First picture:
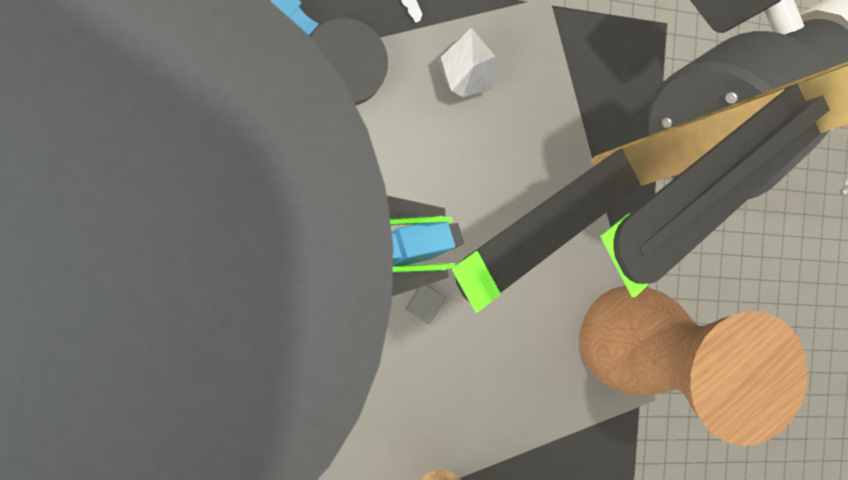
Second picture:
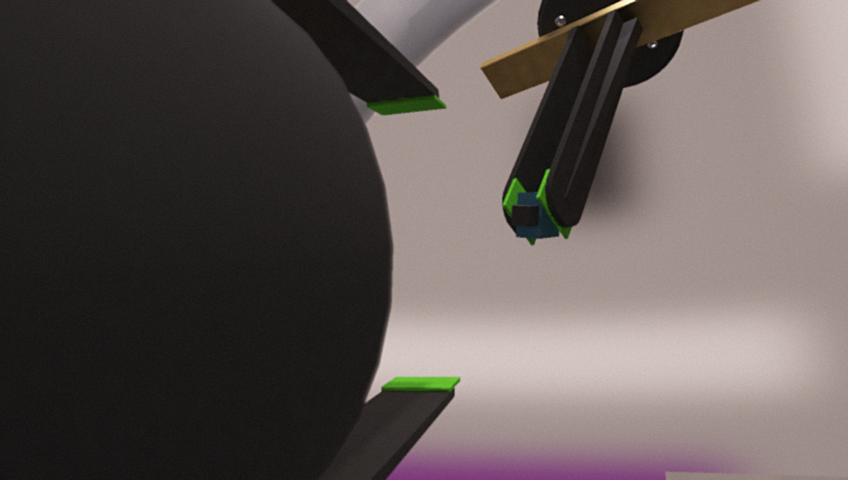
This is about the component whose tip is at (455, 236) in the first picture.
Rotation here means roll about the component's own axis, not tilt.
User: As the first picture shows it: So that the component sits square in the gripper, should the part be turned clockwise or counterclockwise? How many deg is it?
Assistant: Clockwise, 14°
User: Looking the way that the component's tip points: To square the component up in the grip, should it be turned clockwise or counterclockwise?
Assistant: Clockwise
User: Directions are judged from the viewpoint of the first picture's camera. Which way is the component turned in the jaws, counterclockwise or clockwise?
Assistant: Counterclockwise
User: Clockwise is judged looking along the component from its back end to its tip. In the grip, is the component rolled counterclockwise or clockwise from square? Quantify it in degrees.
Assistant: Counterclockwise, 14°
